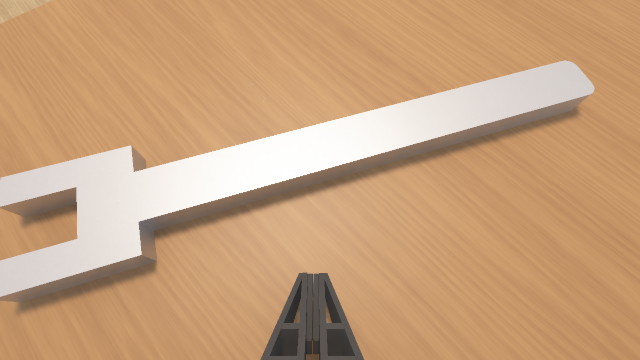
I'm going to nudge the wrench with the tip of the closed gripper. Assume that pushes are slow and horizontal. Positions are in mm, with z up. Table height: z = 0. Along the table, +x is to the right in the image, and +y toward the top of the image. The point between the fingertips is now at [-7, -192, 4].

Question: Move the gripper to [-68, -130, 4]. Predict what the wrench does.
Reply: It slides, and turns clockwise by about 20° (seen from above).

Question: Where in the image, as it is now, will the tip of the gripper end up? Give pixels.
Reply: [161, 118]

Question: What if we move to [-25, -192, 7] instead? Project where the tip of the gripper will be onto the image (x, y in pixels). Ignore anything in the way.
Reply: [254, 278]

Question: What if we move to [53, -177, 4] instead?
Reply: [484, 234]

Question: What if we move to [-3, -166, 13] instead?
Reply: [324, 195]

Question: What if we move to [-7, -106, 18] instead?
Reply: [315, 50]
